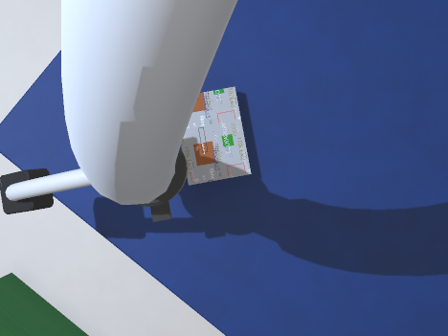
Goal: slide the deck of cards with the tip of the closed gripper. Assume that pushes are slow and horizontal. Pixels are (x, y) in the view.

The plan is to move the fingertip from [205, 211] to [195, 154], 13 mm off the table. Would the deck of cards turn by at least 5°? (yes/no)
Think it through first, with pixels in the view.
In the view, it goes mostly up.
The center of mass is at [211, 136].
The push's line passes left of the center of mass.
Pushing up, left of the center of mass, turns it clockwise.
Answer: yes
